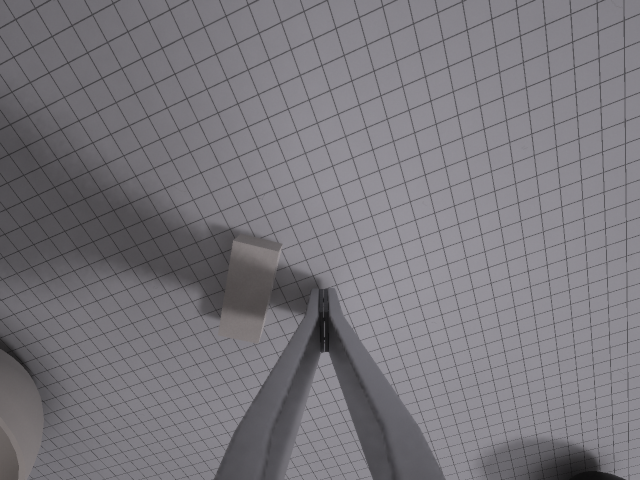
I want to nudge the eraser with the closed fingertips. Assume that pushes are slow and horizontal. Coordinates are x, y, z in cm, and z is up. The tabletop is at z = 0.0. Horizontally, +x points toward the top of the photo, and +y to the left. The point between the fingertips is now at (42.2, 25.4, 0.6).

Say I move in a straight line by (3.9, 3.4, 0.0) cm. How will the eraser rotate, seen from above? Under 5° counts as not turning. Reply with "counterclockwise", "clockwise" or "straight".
counterclockwise

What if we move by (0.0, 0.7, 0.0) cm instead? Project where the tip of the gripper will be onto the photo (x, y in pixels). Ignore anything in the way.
(308, 306)

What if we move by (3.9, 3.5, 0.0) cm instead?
(246, 231)

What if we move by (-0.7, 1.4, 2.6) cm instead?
(290, 359)
